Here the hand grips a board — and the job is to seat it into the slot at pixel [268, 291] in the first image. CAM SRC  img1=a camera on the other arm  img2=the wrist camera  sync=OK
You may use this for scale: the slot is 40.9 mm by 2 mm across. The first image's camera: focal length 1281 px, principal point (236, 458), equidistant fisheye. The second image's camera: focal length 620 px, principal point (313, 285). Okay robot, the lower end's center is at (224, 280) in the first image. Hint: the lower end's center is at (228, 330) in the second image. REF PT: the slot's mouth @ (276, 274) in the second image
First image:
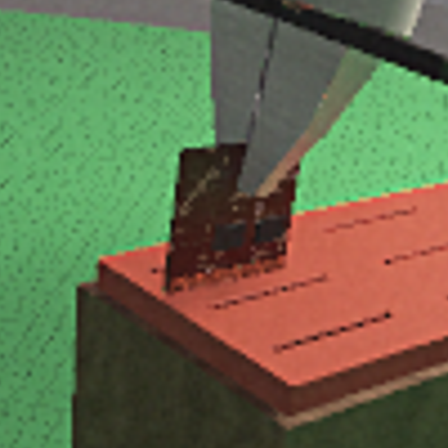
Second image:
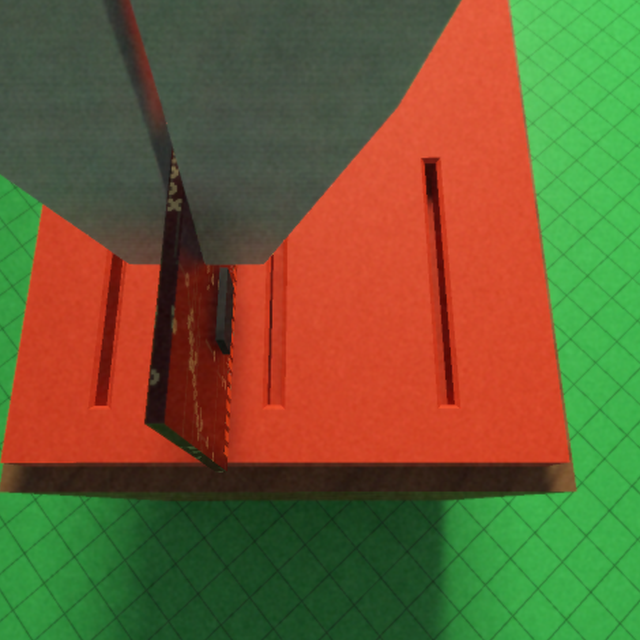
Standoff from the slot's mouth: 2.6 mm
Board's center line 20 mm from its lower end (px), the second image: (207, 278)
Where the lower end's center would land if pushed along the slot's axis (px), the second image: (231, 335)
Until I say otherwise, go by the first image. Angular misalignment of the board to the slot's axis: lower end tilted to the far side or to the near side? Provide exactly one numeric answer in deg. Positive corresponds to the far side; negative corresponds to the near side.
-1
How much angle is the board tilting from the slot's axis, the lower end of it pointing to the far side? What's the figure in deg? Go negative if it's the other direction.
-1
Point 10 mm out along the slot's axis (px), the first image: (272, 257)
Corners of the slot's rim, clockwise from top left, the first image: (206, 305), (321, 275), (326, 278), (210, 308)
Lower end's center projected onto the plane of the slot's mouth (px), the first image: (223, 289)
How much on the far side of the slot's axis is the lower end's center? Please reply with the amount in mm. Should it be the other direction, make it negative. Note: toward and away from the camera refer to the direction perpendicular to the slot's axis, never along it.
-1.7
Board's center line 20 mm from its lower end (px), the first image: (234, 210)
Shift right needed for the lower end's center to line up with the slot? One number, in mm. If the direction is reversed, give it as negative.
11.8
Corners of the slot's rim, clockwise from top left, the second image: (273, 162), (284, 161), (280, 404), (267, 404)
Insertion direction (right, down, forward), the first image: [-0.10, 0.84, 0.54]
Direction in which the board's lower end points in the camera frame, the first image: [-0.14, 0.84, 0.52]
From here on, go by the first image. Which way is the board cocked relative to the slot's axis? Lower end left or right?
Left
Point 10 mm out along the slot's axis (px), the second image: (271, 249)
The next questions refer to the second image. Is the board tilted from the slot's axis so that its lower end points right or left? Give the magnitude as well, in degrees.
1 degree left
